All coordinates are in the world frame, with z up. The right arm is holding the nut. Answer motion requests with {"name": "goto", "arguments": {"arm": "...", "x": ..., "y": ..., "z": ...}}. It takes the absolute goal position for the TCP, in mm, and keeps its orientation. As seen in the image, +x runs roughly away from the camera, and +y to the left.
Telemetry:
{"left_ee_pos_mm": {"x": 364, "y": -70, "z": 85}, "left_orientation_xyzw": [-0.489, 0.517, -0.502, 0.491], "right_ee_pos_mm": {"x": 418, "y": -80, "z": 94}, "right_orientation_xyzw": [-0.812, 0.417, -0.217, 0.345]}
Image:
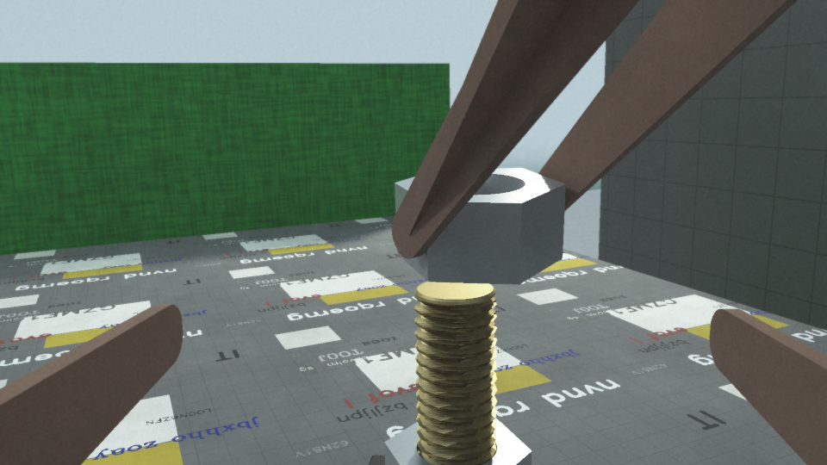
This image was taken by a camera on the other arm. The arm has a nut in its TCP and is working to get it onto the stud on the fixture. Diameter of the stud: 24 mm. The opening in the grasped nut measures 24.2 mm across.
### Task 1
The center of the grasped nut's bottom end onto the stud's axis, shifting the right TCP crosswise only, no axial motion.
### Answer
{"name": "goto", "arguments": {"arm": "right", "x": 427, "y": -74, "z": 94}}
